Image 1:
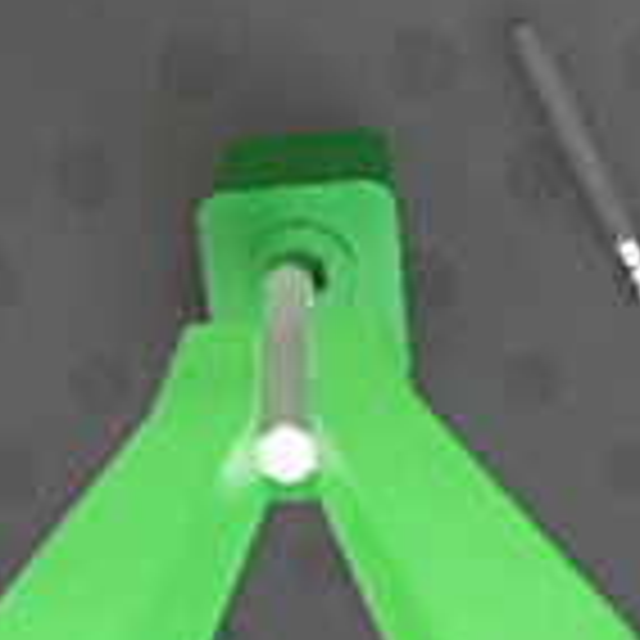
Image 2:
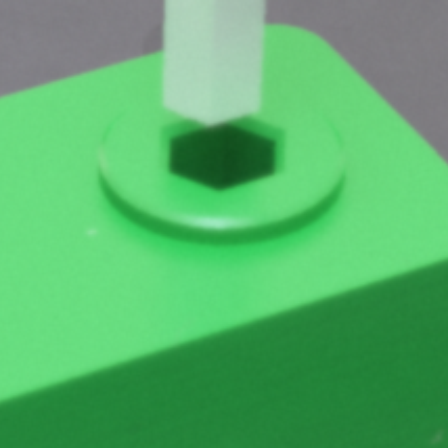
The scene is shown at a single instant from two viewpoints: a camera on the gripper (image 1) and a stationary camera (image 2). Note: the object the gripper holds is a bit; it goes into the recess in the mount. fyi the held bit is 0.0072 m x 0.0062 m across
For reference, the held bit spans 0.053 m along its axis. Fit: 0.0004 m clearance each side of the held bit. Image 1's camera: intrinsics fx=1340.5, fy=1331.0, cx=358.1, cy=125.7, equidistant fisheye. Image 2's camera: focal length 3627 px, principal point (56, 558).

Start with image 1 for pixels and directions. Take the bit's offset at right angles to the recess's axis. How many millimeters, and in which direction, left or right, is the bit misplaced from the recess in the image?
1.5 mm, left

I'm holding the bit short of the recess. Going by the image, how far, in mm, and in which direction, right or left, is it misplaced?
1.5 mm, left

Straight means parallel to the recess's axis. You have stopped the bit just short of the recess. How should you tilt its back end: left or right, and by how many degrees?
Left, 2°

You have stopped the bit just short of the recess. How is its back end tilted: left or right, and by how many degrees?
Right, 2°

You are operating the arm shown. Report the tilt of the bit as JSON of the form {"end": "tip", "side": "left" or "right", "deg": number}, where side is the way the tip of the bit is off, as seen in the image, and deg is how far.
{"end": "tip", "side": "left", "deg": 2}
